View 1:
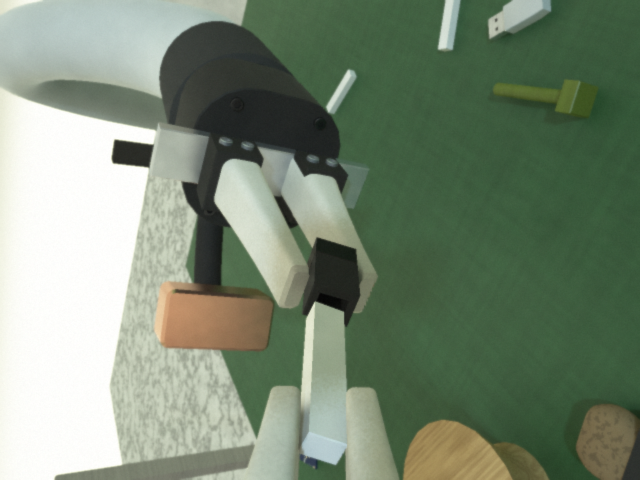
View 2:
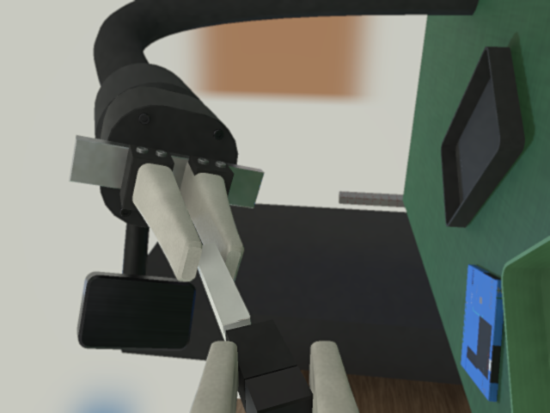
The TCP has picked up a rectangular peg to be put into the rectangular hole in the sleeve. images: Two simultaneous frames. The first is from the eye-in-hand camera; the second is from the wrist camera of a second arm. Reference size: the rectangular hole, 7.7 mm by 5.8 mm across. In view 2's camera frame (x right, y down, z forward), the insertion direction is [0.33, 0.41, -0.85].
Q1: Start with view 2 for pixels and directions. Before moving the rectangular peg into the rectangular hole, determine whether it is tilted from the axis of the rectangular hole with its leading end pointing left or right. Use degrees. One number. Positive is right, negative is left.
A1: 0.0
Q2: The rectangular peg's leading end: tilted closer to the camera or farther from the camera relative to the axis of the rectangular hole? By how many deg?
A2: 0.0 deg
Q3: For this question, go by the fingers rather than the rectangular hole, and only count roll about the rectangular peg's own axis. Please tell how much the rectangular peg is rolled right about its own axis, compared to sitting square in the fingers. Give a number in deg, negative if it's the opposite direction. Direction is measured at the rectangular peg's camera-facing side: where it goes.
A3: -22.3
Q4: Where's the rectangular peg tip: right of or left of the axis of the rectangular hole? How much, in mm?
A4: Left, 1.6 mm
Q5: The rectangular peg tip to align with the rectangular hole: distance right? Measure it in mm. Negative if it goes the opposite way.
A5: 1.6
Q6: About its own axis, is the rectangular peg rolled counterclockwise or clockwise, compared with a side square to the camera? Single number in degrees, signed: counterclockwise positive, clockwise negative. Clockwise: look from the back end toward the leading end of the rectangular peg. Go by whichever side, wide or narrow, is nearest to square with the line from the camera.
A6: 11.2
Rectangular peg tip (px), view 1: [324, 314]
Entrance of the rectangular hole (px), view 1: [330, 306]
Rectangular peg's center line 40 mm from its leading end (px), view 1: [322, 446]
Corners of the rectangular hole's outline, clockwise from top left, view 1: [319, 292], [349, 301], [341, 319], [312, 311]
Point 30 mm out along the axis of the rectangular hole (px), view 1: [330, 390]
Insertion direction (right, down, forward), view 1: [0.02, -0.45, 0.89]
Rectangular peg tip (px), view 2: [237, 329]
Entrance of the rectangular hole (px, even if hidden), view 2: [249, 339]
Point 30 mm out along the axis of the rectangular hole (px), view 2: [220, 275]
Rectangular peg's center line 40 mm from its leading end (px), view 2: [205, 252]
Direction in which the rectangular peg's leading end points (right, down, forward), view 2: [0.33, 0.41, -0.85]
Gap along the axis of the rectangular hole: 5.0 mm
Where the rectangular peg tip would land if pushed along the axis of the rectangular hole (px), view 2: [243, 342]
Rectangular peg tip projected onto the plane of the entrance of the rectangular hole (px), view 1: [325, 303]
